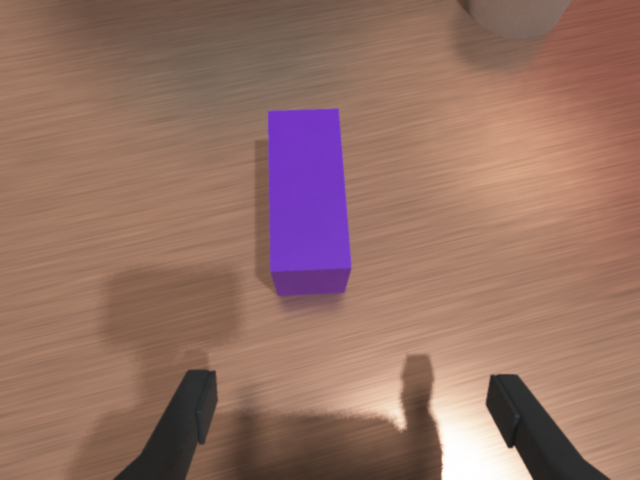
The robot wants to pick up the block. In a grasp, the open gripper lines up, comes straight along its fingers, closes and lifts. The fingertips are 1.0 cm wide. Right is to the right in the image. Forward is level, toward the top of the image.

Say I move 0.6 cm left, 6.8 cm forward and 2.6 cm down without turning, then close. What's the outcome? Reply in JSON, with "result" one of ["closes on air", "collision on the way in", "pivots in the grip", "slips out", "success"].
{"result": "success"}

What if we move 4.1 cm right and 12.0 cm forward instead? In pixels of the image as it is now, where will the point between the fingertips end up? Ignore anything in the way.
(457, 38)

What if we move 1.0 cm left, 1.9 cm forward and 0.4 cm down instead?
(313, 317)

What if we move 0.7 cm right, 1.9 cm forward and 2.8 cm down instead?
(364, 331)

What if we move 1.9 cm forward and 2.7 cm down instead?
(344, 330)
